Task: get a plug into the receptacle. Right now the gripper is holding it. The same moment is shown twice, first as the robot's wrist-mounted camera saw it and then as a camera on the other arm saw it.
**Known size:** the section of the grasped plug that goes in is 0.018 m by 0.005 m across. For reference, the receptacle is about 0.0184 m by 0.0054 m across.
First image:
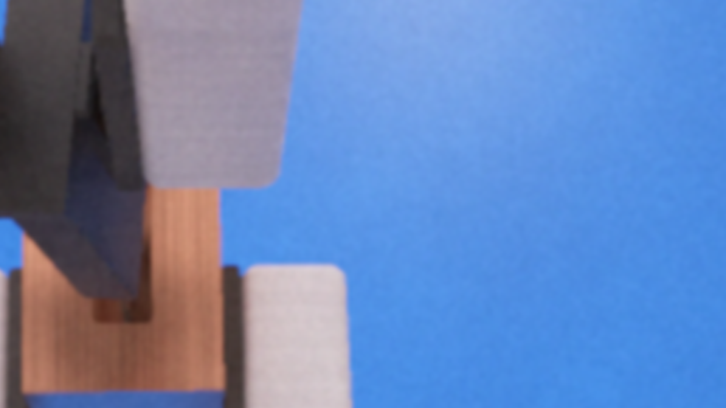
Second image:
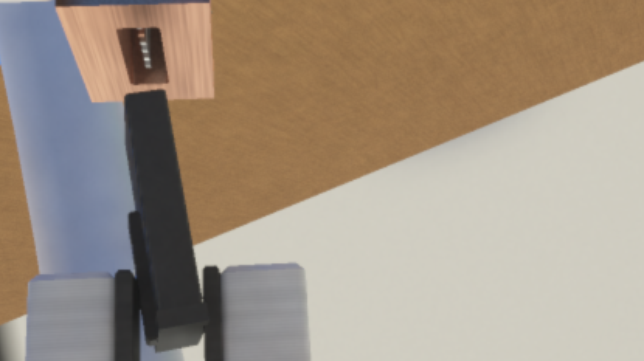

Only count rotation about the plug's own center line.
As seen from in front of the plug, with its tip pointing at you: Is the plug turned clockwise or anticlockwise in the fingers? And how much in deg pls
6° anticlockwise

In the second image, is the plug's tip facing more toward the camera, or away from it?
away

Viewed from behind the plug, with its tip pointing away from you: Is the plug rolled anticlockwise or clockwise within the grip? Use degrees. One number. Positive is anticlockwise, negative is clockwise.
-6

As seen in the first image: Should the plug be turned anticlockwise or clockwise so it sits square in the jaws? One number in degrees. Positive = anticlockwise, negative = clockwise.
6
